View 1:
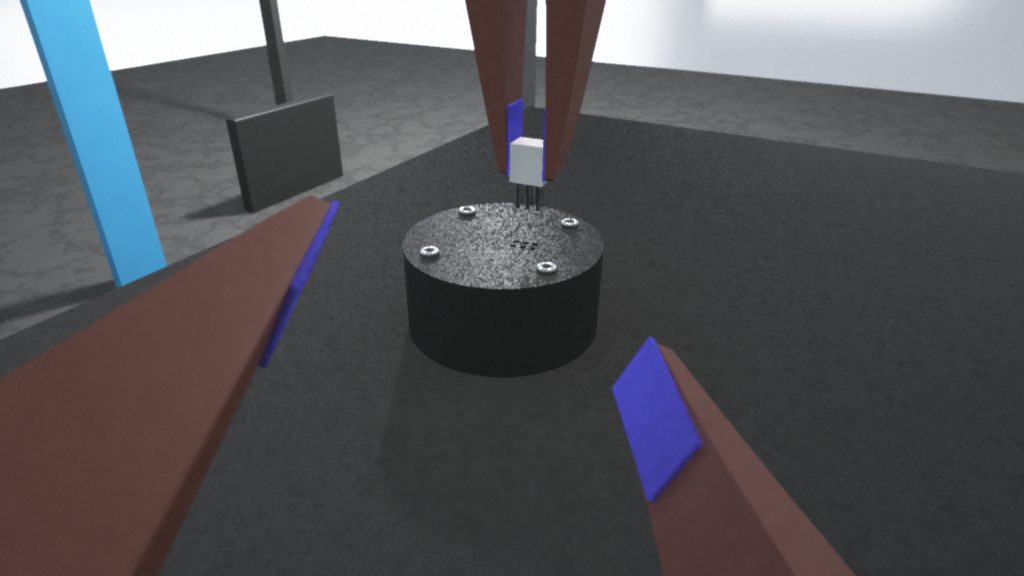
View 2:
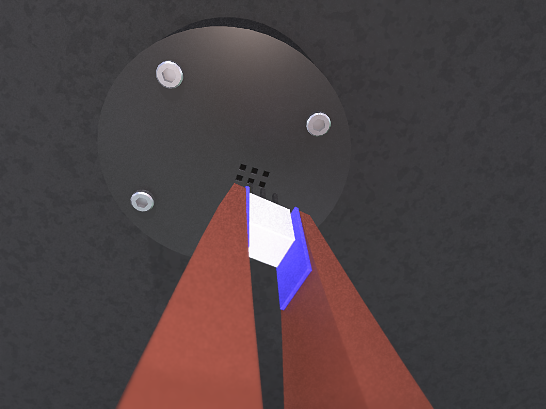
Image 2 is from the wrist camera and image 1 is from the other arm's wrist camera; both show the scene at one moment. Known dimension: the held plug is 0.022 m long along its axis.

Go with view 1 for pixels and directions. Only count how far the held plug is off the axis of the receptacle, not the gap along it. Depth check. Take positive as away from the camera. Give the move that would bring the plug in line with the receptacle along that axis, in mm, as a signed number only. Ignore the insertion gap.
-1.1
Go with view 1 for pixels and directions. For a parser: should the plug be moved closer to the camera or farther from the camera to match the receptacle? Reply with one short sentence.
It should be moved closer to the camera.
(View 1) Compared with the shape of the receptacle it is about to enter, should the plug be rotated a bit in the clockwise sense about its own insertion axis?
No
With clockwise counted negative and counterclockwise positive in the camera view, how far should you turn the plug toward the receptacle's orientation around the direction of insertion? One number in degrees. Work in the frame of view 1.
+8°
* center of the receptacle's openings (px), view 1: [524, 245]
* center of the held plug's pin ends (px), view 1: [529, 207]
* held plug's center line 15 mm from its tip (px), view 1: [530, 164]
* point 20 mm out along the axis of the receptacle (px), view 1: [525, 190]
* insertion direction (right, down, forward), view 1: [-0.01, 0.87, 0.49]
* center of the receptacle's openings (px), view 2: [252, 176]
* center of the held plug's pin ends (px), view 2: [259, 195]
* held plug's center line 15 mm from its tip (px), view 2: [260, 226]
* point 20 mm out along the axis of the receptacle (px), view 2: [253, 210]
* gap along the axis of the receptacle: 13.7 mm
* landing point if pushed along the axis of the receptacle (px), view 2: [258, 173]
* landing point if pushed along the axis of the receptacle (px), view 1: [528, 243]
